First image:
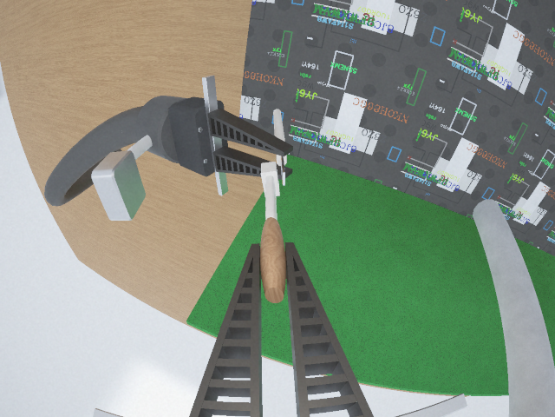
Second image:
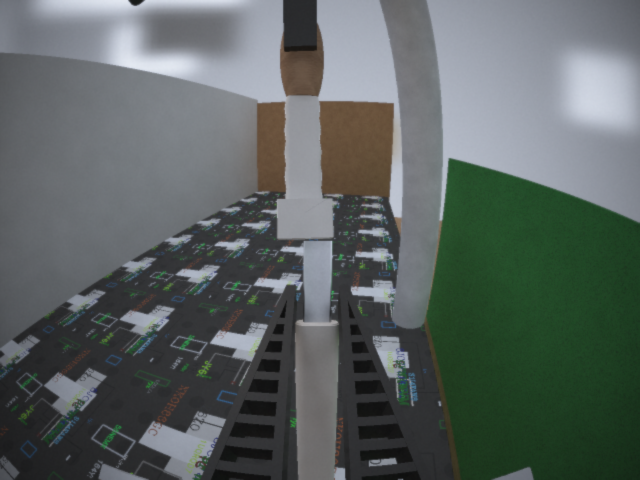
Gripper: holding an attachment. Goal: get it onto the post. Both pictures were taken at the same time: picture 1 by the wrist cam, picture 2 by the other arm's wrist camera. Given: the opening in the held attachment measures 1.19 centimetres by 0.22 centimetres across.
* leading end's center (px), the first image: x=270, y=174
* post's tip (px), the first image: x=283, y=179
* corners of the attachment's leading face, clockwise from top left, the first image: x=260, y=163, x=275, y=161, x=279, y=184, x=265, y=186
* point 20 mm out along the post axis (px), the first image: x=285, y=195
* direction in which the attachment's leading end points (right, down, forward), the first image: [-0.05, -0.60, 0.80]
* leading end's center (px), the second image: x=304, y=239
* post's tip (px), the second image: x=318, y=240
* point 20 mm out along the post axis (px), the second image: x=318, y=192
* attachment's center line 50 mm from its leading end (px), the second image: x=302, y=113
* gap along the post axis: 0.0006 m
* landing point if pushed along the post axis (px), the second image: x=304, y=240
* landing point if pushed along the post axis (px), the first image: x=270, y=173
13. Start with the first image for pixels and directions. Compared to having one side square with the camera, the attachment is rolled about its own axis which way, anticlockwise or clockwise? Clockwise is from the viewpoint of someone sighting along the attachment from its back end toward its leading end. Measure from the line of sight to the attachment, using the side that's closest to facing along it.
anticlockwise
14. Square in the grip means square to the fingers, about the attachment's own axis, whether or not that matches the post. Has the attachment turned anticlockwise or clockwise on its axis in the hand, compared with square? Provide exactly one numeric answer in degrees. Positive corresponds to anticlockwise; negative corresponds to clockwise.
+7
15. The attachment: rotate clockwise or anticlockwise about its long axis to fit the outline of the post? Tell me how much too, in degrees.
clockwise, 7°
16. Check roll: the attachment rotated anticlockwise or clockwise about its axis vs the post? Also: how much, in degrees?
anticlockwise, 7°
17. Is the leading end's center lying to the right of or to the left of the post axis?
left
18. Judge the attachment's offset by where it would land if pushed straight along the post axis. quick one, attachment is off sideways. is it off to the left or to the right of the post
to the left
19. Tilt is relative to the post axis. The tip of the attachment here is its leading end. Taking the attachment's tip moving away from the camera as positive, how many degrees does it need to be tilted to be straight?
-2°
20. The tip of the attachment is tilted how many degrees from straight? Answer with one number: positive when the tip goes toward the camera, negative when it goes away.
-2°
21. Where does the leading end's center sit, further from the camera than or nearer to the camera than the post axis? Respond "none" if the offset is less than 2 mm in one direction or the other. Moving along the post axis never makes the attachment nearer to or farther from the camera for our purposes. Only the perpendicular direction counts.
nearer
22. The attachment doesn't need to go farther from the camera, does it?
Yes, it does.
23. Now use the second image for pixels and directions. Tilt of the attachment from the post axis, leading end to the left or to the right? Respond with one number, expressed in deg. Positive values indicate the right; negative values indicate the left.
+2
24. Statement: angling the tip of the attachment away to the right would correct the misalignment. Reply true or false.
false
